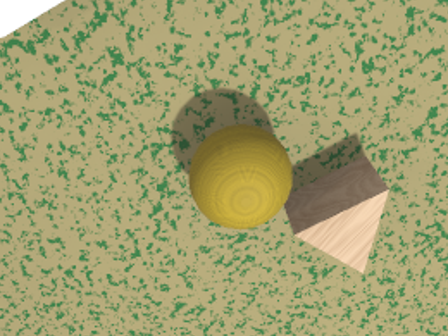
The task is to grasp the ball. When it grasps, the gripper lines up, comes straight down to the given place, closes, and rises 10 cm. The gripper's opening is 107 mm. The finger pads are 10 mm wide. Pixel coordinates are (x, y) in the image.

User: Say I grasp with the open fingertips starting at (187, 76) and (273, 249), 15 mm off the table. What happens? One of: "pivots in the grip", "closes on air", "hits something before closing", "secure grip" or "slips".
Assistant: secure grip
